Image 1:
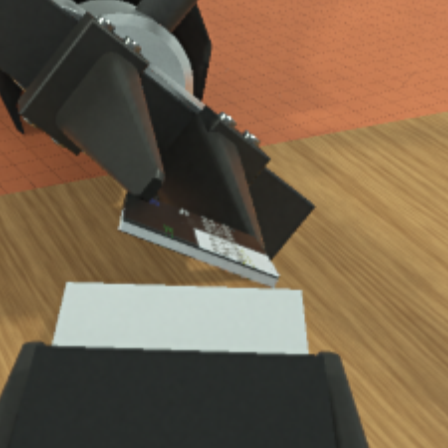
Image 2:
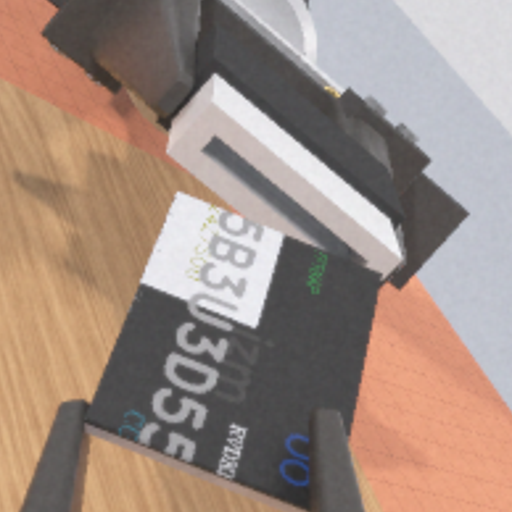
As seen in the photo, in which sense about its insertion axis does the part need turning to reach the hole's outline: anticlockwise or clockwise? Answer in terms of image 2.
clockwise
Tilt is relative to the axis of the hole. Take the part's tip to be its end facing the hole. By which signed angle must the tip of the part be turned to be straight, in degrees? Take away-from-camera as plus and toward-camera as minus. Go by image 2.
+21°
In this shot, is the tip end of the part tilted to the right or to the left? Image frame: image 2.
It's tilted to the right.
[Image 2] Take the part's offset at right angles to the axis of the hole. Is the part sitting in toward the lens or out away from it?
in
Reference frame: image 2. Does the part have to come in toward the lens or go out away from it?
out
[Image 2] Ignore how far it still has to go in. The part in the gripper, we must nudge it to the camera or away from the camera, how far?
Away from the camera, 1.3 mm.
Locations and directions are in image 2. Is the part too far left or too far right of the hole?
left
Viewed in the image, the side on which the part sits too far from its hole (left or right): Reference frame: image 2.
Left
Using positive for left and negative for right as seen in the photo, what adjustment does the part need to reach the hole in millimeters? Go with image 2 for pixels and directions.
-1.3 mm
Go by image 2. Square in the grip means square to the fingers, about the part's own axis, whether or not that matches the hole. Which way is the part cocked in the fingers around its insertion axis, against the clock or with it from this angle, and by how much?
With the clock, 17°
